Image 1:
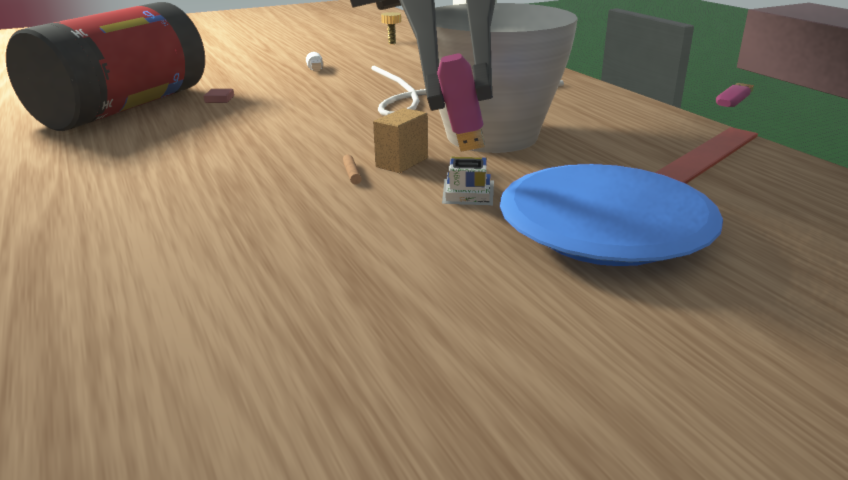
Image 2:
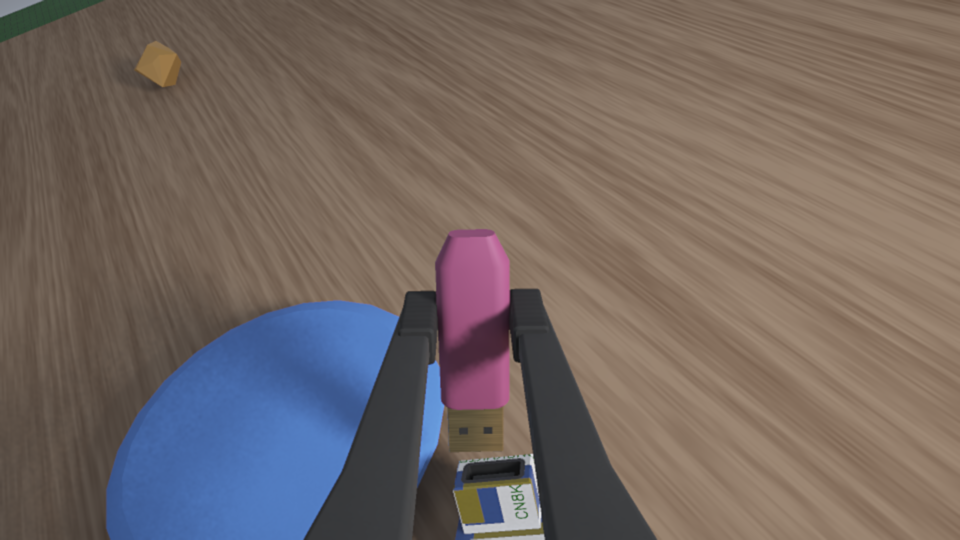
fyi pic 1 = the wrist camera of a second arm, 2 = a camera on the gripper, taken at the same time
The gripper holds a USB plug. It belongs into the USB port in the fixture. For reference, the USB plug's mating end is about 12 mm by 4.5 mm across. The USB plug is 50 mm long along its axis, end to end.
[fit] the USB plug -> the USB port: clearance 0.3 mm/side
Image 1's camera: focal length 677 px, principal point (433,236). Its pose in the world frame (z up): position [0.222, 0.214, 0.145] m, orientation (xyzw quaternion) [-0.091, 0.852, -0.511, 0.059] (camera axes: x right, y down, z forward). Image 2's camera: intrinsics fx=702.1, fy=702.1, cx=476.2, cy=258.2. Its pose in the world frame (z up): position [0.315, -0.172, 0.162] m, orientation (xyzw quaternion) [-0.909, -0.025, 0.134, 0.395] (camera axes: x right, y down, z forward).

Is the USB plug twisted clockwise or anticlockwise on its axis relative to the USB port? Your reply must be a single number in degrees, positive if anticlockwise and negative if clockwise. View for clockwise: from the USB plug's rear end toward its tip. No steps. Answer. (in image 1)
7

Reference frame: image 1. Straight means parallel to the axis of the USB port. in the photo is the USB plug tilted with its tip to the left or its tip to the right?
right

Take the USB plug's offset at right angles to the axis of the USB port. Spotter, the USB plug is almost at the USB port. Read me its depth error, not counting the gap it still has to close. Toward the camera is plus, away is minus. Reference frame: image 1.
-2.1 mm

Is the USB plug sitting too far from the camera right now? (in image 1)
Yes
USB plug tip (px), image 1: (472,146)
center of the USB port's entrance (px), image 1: (468,163)
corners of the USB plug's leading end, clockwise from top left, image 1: (459,146), (484,141), (485,147), (460,152)
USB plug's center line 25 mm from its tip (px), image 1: (462,105)
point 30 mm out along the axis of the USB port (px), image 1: (467,114)
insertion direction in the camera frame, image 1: [0.04, 0.67, 0.74]
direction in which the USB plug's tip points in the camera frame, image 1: [0.22, 0.66, 0.72]
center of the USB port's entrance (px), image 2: (493,470)
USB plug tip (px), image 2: (476,446)
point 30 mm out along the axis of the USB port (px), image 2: (466,358)
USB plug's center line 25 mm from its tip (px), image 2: (474,347)
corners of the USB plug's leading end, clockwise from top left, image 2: (449,440), (502,439), (503,451), (448,453)
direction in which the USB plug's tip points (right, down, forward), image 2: [0.02, 0.93, 0.37]
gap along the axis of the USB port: 8.9 mm
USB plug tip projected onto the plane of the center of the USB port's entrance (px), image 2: (483,477)
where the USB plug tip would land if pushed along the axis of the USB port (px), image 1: (472,160)

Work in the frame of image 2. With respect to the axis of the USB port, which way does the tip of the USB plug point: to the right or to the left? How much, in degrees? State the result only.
10° left

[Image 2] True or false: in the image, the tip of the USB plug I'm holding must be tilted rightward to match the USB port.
True
